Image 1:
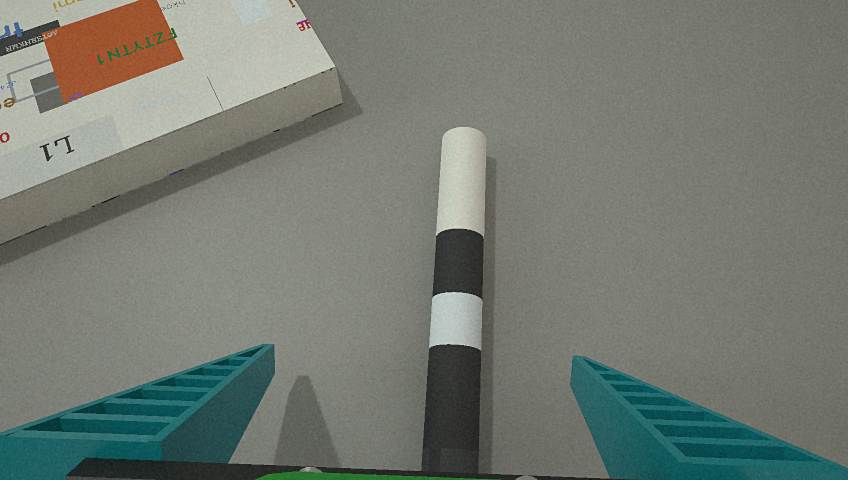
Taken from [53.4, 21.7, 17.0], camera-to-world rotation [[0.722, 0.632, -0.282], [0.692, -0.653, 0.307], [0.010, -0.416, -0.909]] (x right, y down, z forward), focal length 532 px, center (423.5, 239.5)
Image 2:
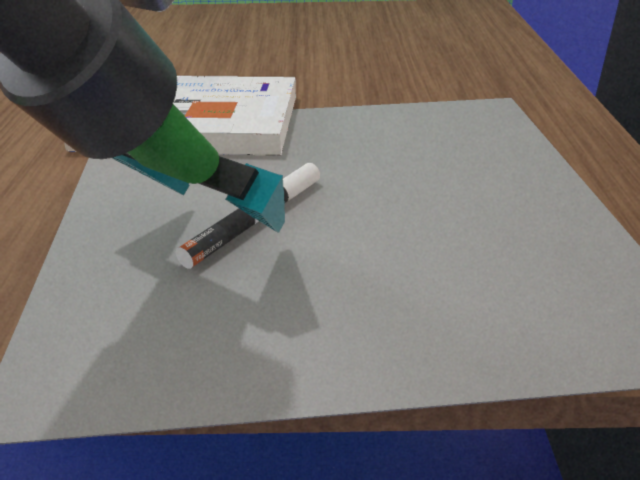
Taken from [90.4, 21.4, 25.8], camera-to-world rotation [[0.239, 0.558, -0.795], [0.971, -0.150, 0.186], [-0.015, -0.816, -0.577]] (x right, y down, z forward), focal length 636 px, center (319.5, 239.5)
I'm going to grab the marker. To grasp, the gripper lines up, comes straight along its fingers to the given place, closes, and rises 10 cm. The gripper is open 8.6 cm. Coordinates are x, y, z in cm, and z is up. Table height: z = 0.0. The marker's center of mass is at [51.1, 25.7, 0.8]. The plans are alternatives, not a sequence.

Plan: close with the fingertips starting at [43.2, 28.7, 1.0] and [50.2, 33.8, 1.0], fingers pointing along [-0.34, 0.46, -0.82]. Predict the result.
It's held firmly, and lifts cleanly.

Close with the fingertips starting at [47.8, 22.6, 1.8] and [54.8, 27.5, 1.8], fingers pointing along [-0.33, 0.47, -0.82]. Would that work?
No.

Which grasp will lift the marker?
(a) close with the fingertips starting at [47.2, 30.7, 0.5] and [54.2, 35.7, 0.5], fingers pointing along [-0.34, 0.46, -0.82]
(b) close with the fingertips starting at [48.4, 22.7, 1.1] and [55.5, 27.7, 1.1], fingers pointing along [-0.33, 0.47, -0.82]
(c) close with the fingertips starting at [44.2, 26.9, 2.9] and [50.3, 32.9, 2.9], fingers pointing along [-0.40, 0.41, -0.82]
(b)

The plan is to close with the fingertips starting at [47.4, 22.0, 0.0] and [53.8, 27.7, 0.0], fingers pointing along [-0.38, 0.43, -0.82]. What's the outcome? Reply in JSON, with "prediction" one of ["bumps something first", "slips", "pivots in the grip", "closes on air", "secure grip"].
{"prediction": "bumps something first"}

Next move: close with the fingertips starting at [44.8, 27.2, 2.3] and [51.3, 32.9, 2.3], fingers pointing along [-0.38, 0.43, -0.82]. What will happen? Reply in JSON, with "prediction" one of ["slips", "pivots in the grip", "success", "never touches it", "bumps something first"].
{"prediction": "never touches it"}

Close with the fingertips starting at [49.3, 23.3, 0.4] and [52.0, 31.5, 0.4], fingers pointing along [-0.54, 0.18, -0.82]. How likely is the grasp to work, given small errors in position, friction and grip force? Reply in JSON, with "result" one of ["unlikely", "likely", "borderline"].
{"result": "likely"}

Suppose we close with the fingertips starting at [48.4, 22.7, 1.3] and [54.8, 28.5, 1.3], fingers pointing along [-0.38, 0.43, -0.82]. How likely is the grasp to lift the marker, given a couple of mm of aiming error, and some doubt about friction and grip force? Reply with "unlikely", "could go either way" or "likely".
could go either way
